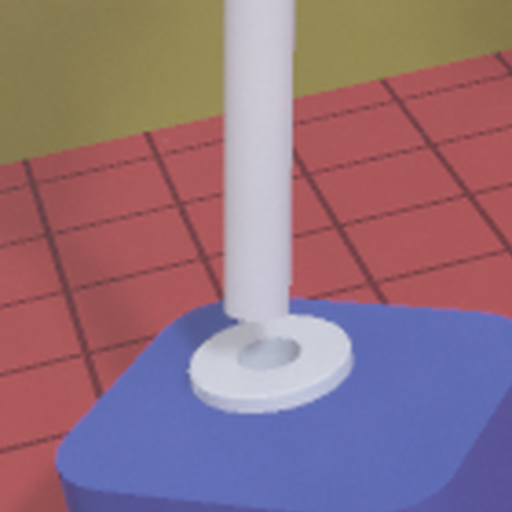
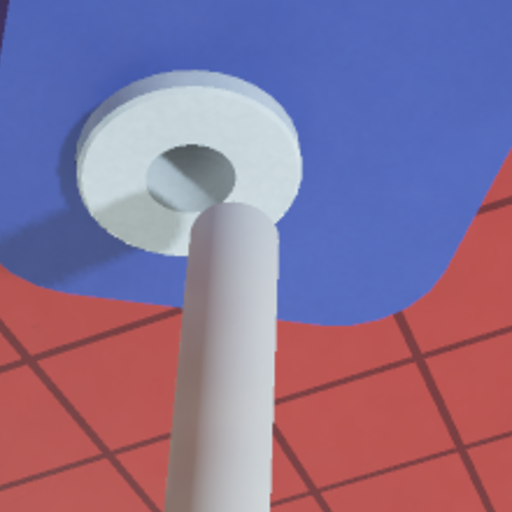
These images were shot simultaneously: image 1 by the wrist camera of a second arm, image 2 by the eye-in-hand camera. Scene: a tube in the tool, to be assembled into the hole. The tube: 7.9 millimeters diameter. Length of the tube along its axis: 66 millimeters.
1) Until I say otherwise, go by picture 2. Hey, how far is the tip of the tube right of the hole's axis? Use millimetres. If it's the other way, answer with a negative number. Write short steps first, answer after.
Tip at [234, 239], hole at [190, 179]
Gap along the axis ≈ 8.1 mm
Pushed straight in, it lands at [226, 174]
Its miss has a component of 36.1 px right
Scale that way ≈ 11.0 px/mm
Offset = 36.1 / 11.0 = 3.3 mm
=> +3.3
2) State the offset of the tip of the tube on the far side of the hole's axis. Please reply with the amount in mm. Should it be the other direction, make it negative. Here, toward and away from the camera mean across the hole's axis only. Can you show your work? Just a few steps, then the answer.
Picture 2: tip at [234, 239], hole at [190, 179]
Picture 1: tip at [257, 309], hole at [269, 353]
Let g be the gap along the axis, d the offset away from picture 2's camera, and s the offset to the right in picture 2
s ≈ 3.3 mm
In picture 2 it looks 5.4 mm out along the axis: 0.69 g + 0.72 d - 0.01 s = 5.4
In picture 1 it looks -0.4 mm across the axis (right is positive): -0.98 d - 0.19 s = -0.4
Solving: g = 8.1 mm, d = -0.2 mm
=> -0.2
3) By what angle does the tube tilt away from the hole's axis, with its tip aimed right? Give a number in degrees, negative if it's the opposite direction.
+6
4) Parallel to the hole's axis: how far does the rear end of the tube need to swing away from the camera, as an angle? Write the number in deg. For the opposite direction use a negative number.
+10
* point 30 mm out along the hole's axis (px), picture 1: [225, 130]
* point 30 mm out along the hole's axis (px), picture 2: [217, 444]
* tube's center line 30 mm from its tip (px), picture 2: [218, 481]
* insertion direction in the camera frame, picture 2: [-0.12, -0.86, 0.50]
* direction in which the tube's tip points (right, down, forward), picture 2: [0.00, -0.77, 0.64]
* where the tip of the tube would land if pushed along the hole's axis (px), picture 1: [268, 366]
